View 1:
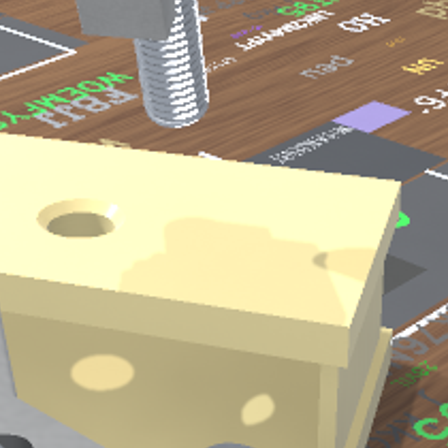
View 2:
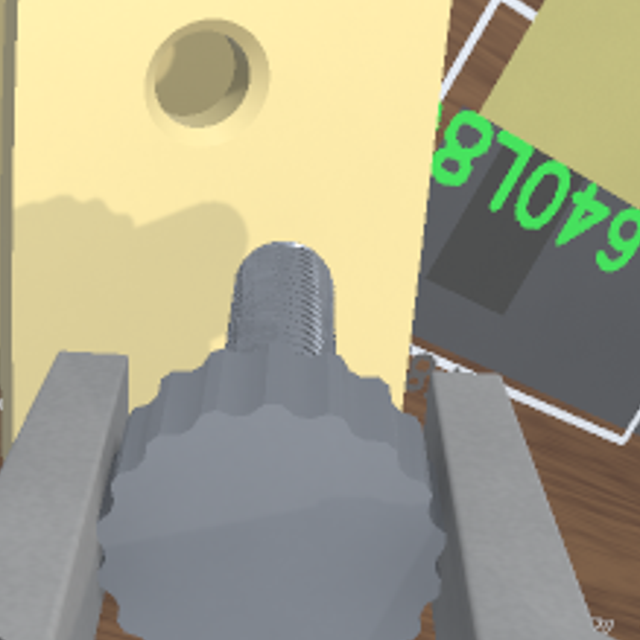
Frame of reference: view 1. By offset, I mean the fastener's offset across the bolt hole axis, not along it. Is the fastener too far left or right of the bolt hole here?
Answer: right
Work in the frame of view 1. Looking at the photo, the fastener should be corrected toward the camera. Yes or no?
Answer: No
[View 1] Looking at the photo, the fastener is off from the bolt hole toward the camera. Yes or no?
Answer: Yes
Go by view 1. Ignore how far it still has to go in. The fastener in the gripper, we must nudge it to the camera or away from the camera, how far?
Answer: Away from the camera, 3.4 mm.
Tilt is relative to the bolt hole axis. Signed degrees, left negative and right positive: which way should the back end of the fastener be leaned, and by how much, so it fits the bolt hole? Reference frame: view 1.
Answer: +6.5°
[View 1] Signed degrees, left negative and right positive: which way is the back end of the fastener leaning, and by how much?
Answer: -6.5°
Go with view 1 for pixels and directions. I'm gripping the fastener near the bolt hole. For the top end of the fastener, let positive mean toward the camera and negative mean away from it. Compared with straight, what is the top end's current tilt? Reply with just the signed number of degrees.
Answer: 22.6
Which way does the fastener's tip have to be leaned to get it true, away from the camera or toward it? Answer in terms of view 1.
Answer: Toward
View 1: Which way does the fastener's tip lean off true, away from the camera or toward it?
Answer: Away
